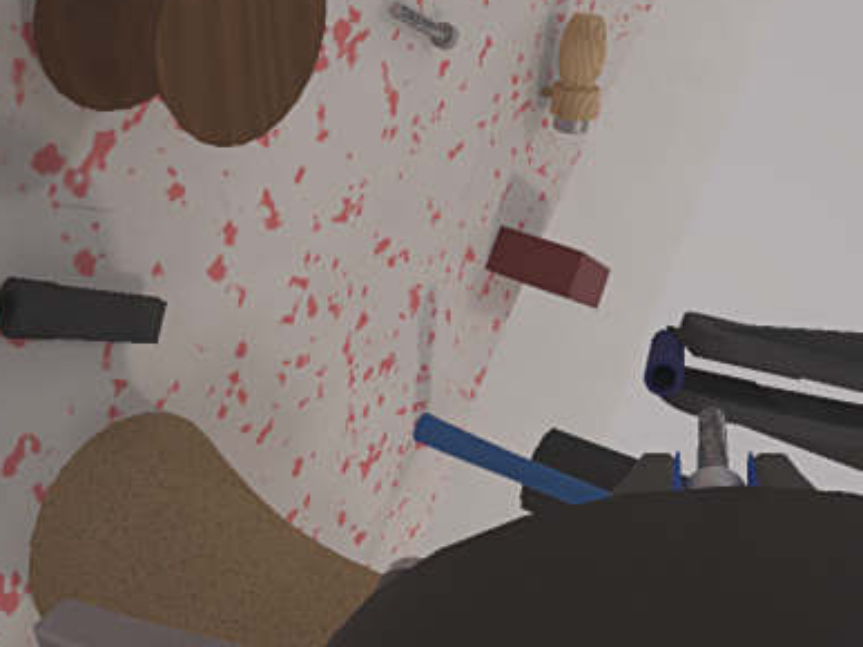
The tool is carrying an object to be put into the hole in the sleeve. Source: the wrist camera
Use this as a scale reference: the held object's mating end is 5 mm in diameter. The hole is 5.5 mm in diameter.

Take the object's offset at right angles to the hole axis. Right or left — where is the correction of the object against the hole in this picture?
Left
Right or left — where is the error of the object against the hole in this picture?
Right
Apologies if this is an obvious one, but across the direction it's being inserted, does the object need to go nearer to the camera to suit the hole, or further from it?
nearer
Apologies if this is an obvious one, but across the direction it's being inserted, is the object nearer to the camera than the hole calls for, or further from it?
further
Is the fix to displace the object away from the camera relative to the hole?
No
